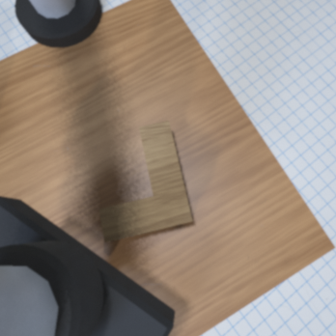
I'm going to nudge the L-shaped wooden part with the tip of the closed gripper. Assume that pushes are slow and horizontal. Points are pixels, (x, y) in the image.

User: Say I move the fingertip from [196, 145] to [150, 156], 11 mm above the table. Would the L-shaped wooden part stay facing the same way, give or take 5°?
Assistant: No
